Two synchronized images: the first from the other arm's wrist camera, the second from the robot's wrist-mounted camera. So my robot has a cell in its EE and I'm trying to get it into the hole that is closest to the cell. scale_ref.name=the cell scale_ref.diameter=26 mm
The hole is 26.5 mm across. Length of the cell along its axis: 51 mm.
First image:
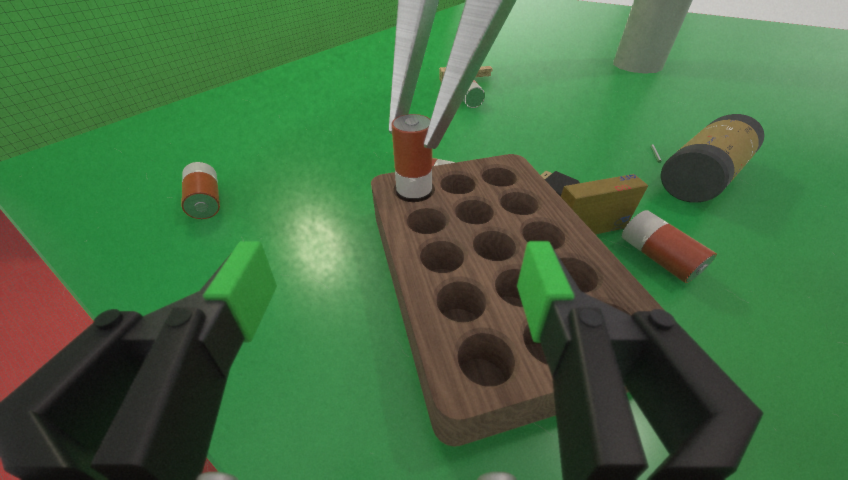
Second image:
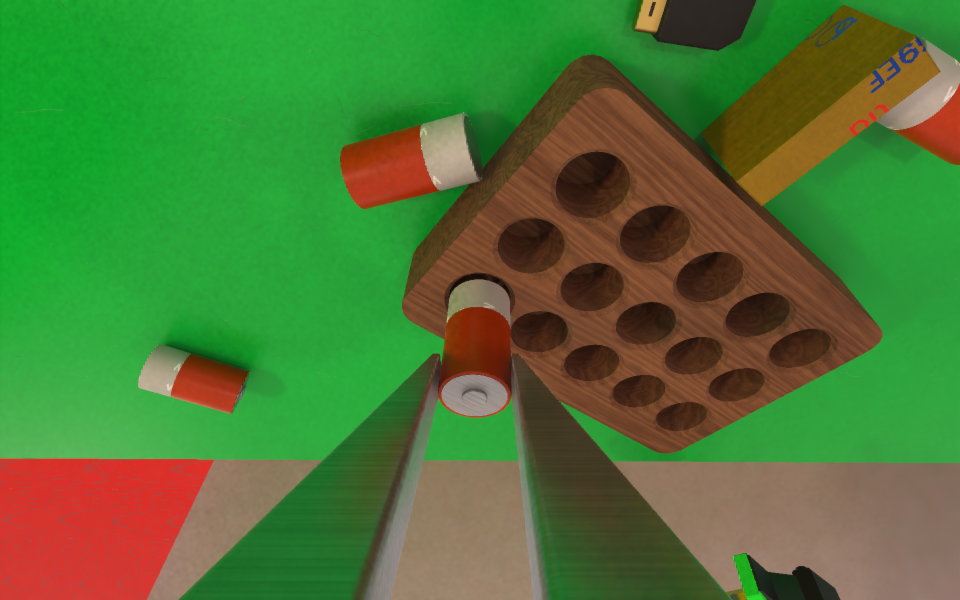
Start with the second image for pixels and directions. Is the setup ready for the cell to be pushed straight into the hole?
Yes. It's lined up and straight, so push it straight in.
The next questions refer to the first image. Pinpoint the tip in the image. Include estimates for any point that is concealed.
(414, 187)
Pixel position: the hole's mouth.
(414, 189)
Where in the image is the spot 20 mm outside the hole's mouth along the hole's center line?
(413, 165)
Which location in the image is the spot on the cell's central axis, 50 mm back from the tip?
(411, 122)
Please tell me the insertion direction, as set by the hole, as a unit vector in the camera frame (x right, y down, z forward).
[0.01, 0.72, 0.69]
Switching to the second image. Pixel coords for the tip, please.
(479, 302)
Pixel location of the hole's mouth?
(479, 300)
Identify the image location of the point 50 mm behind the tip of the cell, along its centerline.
(474, 396)
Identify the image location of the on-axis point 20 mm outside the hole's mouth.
(477, 333)
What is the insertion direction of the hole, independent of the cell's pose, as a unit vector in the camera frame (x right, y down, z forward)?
[0.02, -0.66, 0.75]
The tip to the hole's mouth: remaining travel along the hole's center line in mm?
1.4 mm
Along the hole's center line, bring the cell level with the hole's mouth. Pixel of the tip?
(479, 300)
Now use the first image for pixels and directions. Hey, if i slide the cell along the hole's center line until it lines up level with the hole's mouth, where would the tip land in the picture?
(414, 189)
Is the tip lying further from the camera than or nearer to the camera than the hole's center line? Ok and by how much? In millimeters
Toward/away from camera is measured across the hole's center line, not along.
Further, 0.1 mm
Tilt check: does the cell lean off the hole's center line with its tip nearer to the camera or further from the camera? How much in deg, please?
0°
